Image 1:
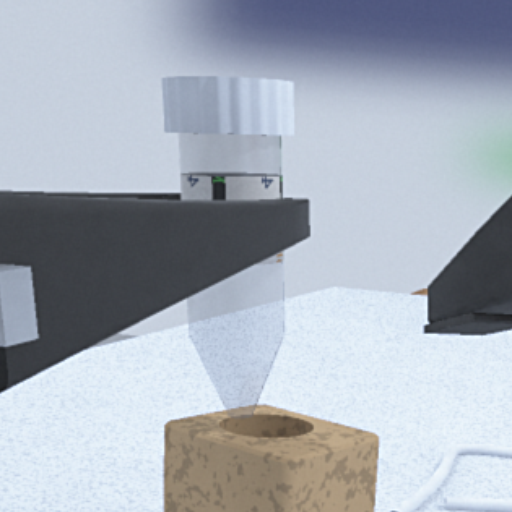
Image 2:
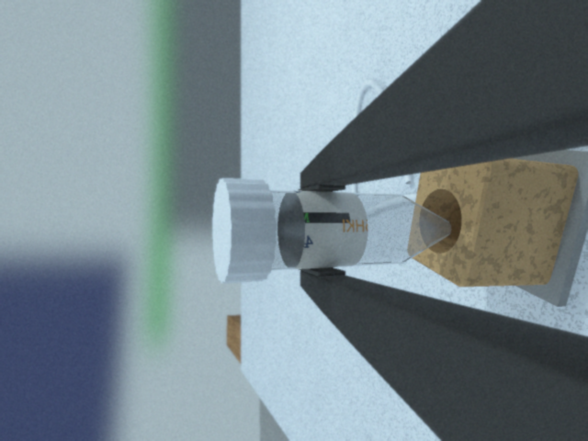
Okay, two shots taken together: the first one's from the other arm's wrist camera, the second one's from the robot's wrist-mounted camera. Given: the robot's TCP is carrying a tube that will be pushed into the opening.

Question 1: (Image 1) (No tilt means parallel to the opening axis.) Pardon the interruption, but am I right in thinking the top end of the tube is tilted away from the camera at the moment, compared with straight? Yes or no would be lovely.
No

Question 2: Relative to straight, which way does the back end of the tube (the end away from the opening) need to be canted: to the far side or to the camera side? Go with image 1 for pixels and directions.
Far side

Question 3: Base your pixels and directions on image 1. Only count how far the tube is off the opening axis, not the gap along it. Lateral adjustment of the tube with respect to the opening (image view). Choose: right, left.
Right

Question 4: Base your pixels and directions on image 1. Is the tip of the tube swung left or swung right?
It's swung right.

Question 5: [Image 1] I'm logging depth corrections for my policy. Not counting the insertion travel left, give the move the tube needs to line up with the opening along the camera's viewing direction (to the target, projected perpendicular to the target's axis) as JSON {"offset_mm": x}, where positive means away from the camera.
{"offset_mm": 6.5}

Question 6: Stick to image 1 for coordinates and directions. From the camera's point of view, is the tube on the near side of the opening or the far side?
The near side.

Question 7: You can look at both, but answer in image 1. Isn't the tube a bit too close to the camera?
Yes
